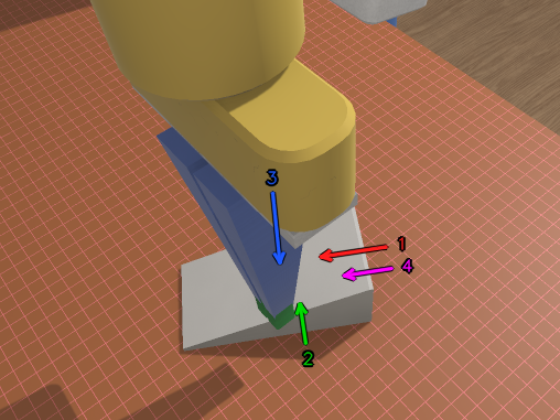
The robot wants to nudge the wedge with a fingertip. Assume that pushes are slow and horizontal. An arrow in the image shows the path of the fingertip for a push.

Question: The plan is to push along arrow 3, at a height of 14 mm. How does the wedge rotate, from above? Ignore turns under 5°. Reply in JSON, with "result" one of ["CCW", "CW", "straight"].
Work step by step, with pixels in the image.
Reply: The push goes from (272, 193) to (279, 262).
In the image, it goes mostly down.
The center of mass is at (297, 278).
The push's line passes left of the center of mass.
Pushing down, left of the center of mass, turns it counterclockwise.
Answer: {"result": "CCW"}
